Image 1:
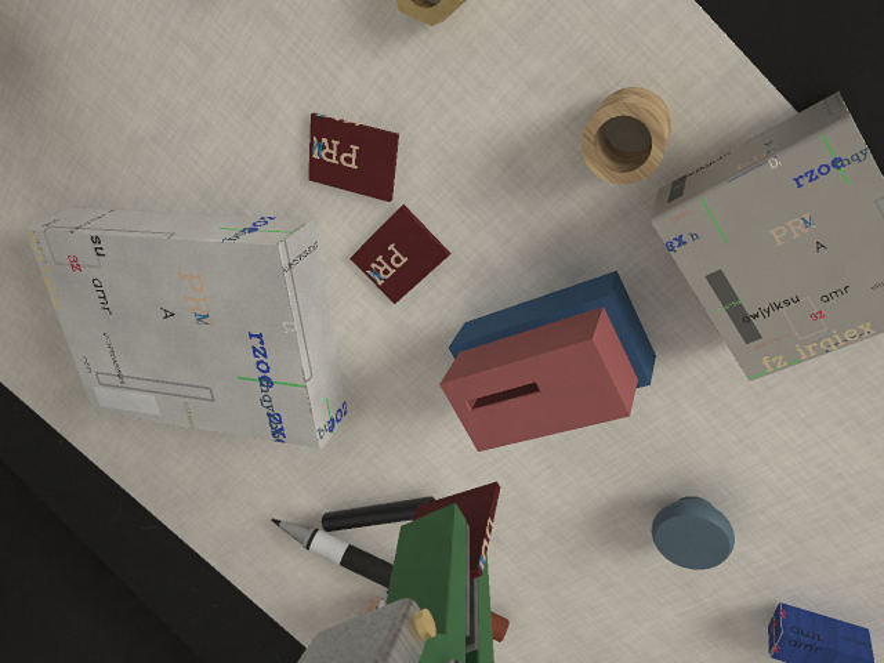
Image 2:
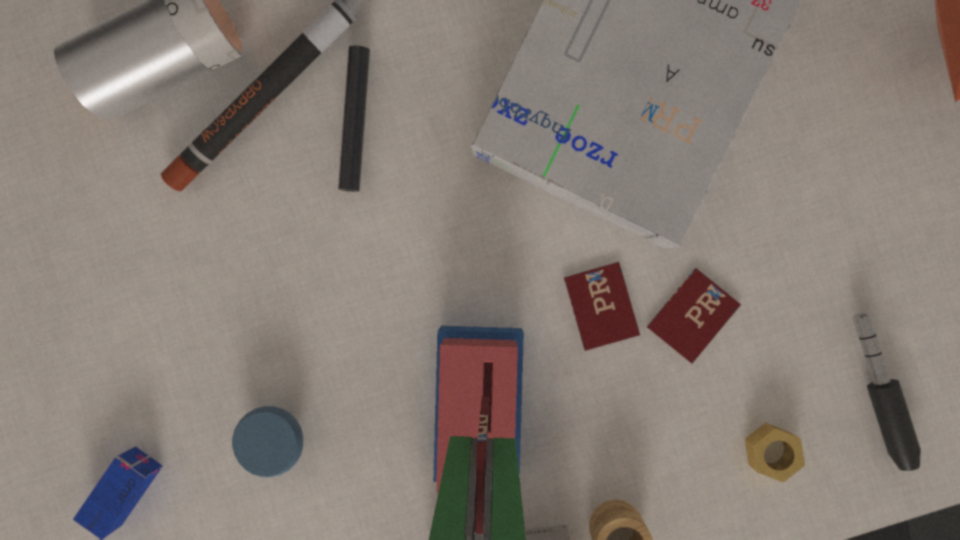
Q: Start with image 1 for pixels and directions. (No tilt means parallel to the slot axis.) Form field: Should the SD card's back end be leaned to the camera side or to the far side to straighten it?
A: The back end should be leaned 6.3° to the far side.

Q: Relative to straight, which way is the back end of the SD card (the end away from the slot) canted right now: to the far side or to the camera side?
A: Camera side

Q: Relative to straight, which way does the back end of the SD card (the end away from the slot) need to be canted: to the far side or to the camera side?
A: Far side

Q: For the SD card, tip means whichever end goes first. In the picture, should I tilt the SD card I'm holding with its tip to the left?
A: No

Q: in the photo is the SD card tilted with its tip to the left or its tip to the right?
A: left

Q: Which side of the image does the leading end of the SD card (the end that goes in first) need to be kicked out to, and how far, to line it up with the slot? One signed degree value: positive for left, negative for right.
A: -6.1°

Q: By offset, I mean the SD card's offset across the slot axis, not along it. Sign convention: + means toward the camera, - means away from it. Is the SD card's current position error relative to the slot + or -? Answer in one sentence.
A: The error is +.

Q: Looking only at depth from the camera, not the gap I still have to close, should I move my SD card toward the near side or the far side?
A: Toward the far side.

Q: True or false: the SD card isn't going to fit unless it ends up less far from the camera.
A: False

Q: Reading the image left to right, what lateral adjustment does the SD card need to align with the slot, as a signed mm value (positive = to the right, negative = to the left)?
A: -1 mm

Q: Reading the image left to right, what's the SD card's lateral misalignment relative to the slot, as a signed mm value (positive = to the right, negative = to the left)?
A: +1 mm
